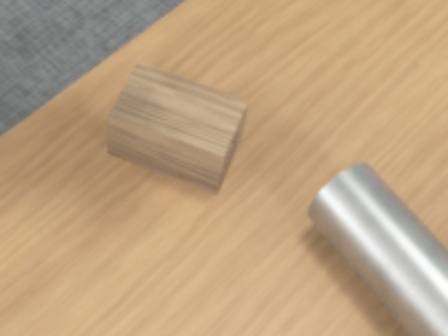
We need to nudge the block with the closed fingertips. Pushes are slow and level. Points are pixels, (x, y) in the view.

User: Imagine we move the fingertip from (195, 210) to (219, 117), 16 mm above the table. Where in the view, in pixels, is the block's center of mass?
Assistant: (177, 127)

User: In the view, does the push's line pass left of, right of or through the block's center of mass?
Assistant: Right of it

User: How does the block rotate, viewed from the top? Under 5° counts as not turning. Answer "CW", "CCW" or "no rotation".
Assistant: CCW
